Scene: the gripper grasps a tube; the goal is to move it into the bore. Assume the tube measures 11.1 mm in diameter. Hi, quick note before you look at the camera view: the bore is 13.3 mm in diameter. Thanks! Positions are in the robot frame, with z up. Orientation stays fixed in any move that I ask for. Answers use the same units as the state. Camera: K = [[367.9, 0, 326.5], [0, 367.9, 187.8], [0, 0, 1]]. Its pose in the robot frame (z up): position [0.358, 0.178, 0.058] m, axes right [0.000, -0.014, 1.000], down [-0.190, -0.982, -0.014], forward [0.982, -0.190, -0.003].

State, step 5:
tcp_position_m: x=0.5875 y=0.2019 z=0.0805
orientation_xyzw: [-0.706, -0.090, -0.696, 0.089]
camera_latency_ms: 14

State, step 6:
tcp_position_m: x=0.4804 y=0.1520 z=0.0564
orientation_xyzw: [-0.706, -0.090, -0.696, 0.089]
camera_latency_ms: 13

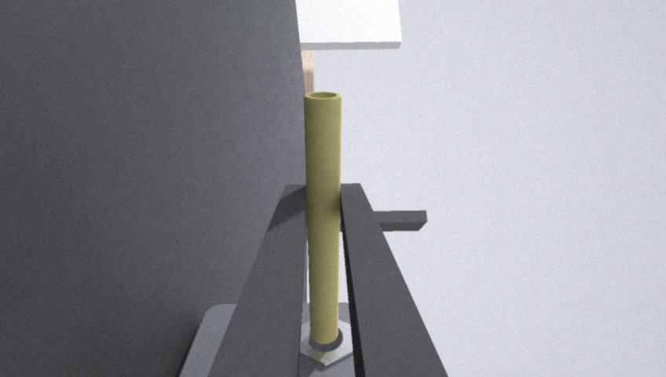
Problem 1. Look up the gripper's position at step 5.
x=0.5875 y=0.2019 z=0.0805
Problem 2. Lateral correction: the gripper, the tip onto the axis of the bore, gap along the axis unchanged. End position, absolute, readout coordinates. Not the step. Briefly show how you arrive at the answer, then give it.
Now at x=0.4804 y=0.1520 z=0.0564
Move by x=-0.0007 y=-0.0002 z=0.0004
x: 0.4804 - 0.0007 = 0.4797
y: 0.1520 - 0.0002 = 0.1518
z: 0.0564 + 0.0004 = 0.0568
So: x=0.4797 y=0.1518 z=0.0568
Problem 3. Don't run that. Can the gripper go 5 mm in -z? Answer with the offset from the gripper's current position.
x=0.0000 y=0.0000 z=-0.0050
